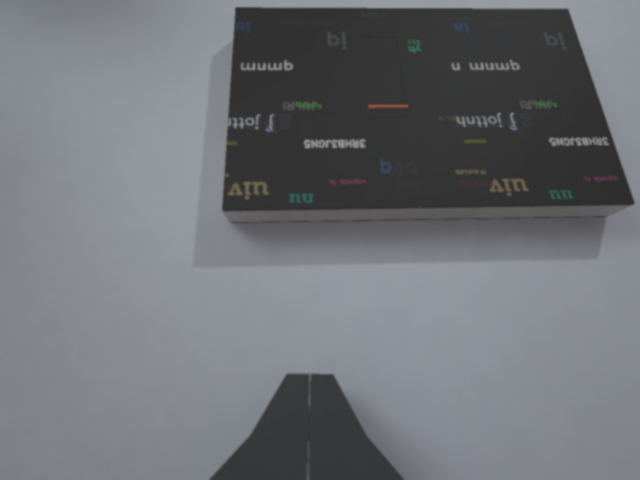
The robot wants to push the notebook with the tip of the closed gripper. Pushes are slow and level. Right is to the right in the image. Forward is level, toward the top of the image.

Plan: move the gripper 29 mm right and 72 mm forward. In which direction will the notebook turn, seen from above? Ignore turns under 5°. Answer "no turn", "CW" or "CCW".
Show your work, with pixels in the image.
The push goes from (309, 386) to (395, 161).
In the image, it goes mostly up.
The center of mass is at (412, 107).
The push's line passes through the center of mass.
Pushing up, through the center of mass, slides it with almost no turn.
Answer: no turn
